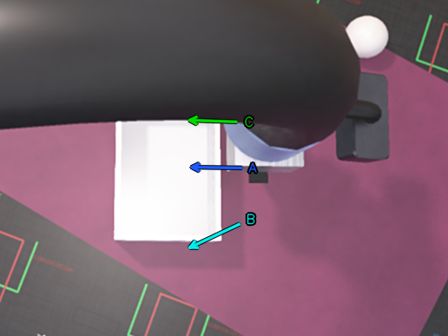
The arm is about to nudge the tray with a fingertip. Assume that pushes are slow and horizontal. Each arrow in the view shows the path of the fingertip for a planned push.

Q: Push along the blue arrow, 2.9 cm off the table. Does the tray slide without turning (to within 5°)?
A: Yes

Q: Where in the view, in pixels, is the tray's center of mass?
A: [164, 168]

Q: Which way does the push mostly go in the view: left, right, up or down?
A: left
